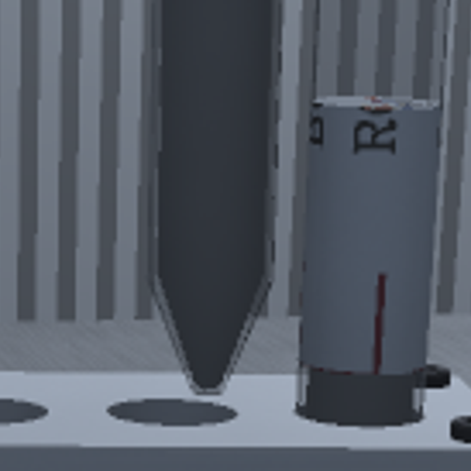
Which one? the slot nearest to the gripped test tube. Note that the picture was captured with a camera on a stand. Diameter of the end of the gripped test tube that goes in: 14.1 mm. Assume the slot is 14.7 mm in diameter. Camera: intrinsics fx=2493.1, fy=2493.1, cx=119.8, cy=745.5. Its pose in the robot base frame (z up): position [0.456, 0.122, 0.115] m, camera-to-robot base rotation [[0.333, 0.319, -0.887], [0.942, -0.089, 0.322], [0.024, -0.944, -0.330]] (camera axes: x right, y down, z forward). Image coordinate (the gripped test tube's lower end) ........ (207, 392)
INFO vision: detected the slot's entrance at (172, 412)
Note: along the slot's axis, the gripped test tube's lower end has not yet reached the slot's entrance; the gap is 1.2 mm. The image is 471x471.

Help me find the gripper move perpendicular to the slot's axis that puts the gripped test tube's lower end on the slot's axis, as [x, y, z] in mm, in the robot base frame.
[4.1, -5.7, 0.0]

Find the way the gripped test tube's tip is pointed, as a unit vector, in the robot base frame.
[-0.01, 0.01, -1.00]

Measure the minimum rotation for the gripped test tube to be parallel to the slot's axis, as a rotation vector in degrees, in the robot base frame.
[-1, 0, 0]

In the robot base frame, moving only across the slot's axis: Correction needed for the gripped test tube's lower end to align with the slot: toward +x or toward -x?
+x

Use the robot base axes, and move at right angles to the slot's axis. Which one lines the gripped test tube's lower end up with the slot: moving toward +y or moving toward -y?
-y

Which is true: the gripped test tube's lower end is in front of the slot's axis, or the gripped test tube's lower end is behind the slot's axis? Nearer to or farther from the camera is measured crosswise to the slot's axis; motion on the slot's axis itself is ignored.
behind

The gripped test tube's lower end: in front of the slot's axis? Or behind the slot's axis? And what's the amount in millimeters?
5.9 mm behind
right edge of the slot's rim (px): (238, 414)
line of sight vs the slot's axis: 78°
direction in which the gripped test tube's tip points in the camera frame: [-0.02, 0.94, 0.34]
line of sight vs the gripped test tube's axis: 78°
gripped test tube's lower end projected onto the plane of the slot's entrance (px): (206, 402)
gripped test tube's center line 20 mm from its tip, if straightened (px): (213, 213)
